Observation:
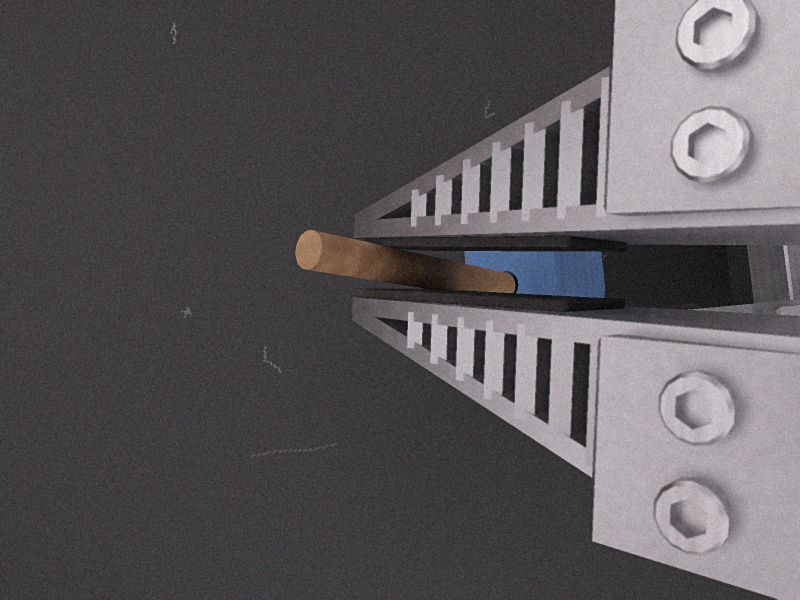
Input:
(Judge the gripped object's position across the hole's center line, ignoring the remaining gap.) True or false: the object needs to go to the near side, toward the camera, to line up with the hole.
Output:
False
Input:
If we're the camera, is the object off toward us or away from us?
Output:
toward us
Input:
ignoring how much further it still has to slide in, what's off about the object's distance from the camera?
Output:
it's too close
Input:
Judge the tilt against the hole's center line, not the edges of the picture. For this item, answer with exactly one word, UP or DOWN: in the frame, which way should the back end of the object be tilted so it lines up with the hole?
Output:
DOWN
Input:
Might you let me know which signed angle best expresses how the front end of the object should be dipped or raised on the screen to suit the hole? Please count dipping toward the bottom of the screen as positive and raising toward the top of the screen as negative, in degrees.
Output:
-6°
